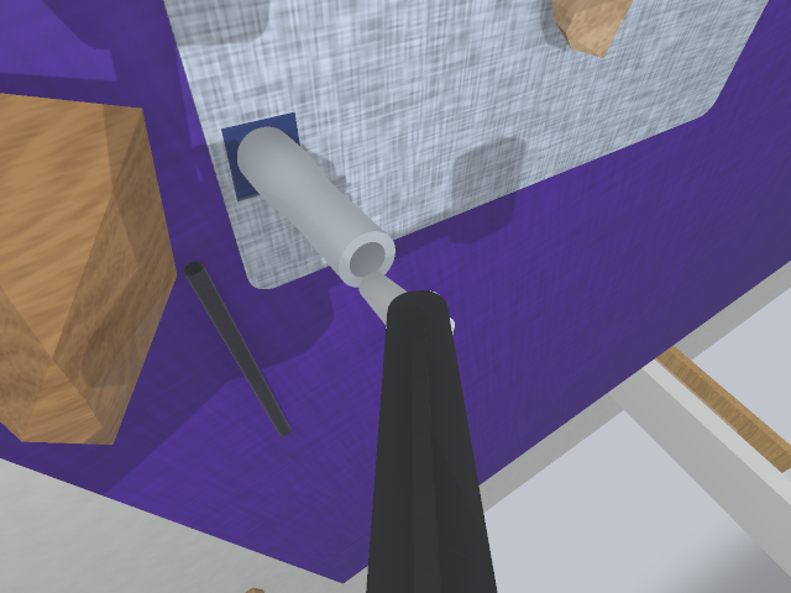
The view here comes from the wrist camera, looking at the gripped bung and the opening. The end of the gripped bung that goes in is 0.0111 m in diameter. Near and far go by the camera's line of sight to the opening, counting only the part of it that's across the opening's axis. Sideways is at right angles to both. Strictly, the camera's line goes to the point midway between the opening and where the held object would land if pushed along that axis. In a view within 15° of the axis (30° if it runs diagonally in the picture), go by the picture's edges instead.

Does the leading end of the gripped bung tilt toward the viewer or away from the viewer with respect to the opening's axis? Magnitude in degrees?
1 degree away
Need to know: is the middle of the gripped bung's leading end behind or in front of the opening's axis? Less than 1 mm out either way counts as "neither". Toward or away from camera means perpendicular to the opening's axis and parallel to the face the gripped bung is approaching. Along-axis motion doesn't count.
Behind
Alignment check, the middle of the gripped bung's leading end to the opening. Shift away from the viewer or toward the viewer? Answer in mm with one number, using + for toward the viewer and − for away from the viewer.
8.0
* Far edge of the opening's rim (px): [377, 270]
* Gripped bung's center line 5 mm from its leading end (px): [380, 293]
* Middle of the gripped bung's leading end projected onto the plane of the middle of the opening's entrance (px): [371, 283]
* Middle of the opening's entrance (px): [367, 260]
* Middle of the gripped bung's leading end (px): [371, 284]
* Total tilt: 3 degrees
